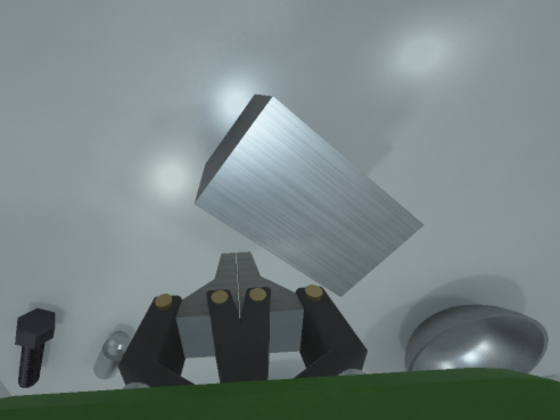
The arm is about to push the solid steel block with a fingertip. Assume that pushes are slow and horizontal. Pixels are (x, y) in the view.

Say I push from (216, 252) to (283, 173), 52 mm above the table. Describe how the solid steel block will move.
It slides, and turns clockwise by about 40° (seen from above).
